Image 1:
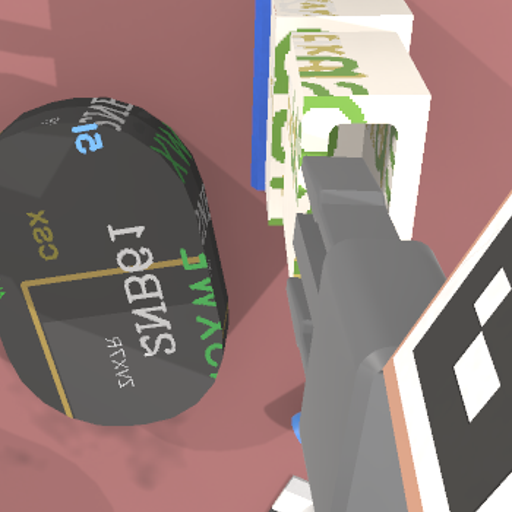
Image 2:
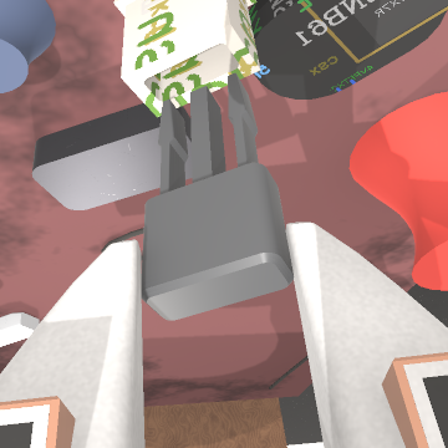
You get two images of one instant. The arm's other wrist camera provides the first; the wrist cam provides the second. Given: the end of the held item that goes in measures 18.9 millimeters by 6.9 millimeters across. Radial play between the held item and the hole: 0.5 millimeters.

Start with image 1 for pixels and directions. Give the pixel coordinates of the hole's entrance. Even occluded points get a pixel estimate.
(356, 205)
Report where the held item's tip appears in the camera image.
(323, 227)
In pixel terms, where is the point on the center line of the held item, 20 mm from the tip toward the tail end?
(351, 314)
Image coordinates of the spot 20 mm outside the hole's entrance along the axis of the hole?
(377, 286)
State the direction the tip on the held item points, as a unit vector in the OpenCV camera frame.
[-0.02, -0.60, 0.80]
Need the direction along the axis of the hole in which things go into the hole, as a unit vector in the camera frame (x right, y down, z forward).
[0.04, -0.60, 0.80]
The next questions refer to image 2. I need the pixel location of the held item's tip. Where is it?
(205, 98)
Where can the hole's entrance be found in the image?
(191, 73)
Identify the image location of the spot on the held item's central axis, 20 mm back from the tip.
(209, 169)
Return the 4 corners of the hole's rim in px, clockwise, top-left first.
(141, 81), (223, 41), (241, 66), (161, 103)
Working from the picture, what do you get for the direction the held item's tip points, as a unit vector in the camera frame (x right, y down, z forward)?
[-0.05, -0.66, 0.75]
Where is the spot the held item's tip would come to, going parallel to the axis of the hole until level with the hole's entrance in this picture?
(204, 85)
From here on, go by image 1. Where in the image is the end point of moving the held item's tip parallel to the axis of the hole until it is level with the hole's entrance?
(320, 211)
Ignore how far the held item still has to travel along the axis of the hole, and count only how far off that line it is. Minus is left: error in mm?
-4.3 mm
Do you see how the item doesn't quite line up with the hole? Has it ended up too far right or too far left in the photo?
It's ended up too far left.
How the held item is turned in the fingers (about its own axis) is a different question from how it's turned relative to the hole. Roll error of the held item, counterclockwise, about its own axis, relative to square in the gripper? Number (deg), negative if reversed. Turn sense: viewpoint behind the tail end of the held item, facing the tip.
22
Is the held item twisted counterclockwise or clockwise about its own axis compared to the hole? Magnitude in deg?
Clockwise, 4°
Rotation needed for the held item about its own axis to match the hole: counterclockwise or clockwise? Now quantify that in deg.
Counterclockwise, 4°
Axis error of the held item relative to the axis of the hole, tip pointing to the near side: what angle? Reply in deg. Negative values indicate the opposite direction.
1
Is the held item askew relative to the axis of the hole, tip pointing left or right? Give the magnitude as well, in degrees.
Left, 3°
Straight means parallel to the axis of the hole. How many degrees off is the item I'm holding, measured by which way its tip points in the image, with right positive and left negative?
-3°
